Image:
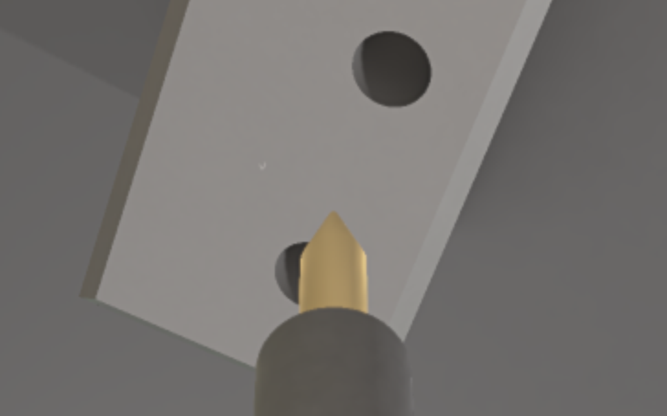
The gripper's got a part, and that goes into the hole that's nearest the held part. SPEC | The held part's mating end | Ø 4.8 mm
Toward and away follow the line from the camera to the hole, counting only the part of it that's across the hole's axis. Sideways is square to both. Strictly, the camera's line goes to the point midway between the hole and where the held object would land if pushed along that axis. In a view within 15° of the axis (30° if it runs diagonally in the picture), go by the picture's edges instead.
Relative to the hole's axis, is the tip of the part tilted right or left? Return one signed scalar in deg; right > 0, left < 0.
-13

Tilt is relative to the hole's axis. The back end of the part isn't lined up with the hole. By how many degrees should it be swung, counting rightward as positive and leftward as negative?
-13°

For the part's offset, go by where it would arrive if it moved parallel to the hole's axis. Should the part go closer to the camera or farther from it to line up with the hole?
Closer

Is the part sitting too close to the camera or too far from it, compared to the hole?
Too far
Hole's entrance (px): x=391, y=69
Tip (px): x=333, y=215
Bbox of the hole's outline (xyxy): [352, 31, 431, 107]
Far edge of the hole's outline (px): x=374, y=102
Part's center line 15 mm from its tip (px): x=333, y=320
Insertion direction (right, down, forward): [0.24, -0.57, 0.78]
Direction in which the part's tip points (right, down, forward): [0.00, -0.60, 0.80]

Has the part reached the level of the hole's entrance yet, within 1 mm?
No
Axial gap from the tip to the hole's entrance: 0.0204 m
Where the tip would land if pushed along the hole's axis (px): x=392, y=100
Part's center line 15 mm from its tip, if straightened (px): x=282, y=315
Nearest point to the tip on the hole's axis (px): x=331, y=182
